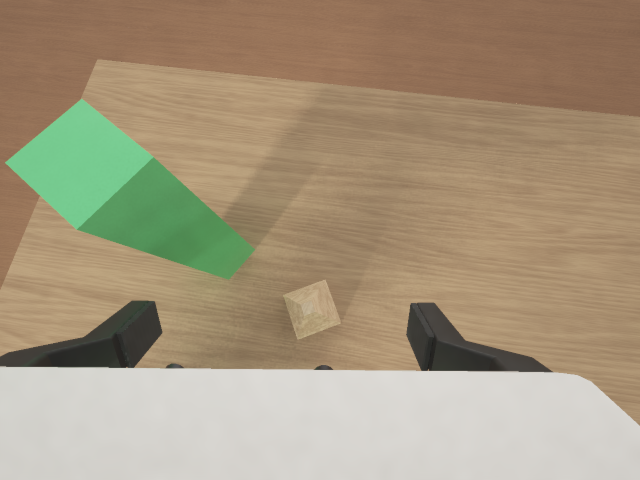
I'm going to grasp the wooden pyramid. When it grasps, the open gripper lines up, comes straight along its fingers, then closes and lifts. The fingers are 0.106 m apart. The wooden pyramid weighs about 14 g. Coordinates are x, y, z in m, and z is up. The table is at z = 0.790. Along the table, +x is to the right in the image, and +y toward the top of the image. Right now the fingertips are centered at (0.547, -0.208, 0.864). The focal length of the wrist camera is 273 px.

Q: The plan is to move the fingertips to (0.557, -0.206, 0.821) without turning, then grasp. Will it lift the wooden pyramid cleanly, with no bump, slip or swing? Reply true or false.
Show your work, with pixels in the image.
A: Open fingertips: (220, 311) and (403, 313)
Their height above the table: 0.031 m
Way in: clear.
The fingers overlap it by 0.017 m from their tips.
Width at the pads: 0.020 m
Once gripped, the pads press on it about 20° from head-on.
Weight: about 14 g
Center of mass: (310, 308)
The pads can hold that.
Answer: true

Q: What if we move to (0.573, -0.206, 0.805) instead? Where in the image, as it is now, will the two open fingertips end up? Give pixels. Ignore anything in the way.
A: (255, 311) and (421, 313)

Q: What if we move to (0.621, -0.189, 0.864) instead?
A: (332, 273) and (573, 275)

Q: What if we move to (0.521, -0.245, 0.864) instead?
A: (82, 413) and (350, 416)

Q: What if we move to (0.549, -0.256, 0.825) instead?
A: (193, 412) and (397, 414)
